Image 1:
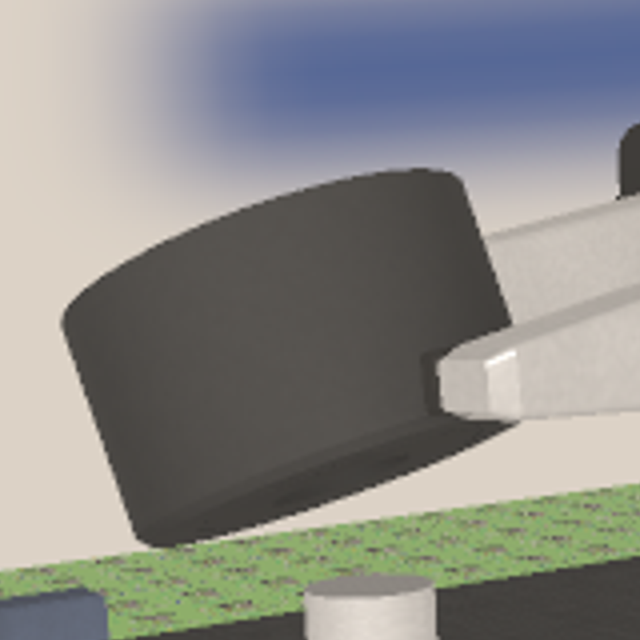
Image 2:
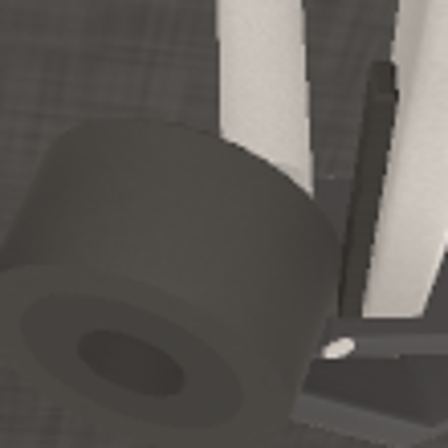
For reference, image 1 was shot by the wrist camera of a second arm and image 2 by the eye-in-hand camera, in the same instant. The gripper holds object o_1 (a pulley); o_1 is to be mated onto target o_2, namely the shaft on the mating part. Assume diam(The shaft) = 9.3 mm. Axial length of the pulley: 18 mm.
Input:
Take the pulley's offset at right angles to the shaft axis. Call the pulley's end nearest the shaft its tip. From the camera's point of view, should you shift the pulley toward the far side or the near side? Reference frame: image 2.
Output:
The far side
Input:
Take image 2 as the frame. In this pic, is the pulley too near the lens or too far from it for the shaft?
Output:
Too near
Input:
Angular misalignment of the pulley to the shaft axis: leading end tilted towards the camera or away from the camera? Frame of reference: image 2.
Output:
towards
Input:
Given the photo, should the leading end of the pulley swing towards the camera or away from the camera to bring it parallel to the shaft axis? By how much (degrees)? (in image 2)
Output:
5° away
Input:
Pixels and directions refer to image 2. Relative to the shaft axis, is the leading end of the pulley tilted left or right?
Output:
right
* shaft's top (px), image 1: [369, 585]
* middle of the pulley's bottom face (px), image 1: [341, 480]
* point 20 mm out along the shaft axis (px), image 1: [353, 301]
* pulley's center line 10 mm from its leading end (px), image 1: [297, 356]
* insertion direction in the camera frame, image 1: [0.06, 0.98, 0.21]
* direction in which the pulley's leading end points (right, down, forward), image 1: [0.33, 0.94, -0.02]
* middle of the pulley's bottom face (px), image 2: [192, 217]
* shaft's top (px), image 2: [267, 191]
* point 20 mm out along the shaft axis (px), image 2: [273, 350]
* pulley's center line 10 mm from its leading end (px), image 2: [158, 298]
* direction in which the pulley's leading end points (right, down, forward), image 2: [0.34, -0.83, 0.45]
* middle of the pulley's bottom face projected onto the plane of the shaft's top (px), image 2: [191, 167]
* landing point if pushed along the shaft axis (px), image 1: [346, 565]
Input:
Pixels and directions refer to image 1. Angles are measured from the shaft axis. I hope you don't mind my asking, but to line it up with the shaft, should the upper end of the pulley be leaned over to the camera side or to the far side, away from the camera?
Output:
Camera side
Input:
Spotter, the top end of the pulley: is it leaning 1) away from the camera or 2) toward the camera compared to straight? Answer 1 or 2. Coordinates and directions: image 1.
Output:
1
